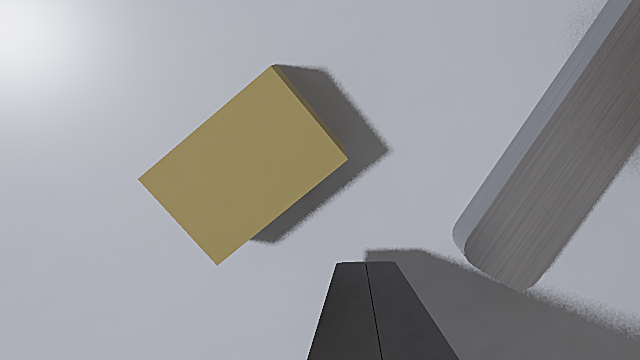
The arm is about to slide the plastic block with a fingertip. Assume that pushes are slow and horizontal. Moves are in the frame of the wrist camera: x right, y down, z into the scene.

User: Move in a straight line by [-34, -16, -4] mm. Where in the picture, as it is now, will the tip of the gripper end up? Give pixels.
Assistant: [193, 198]

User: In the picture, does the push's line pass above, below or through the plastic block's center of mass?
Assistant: Below it

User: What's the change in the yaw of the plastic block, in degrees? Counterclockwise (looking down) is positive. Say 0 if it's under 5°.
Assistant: -45
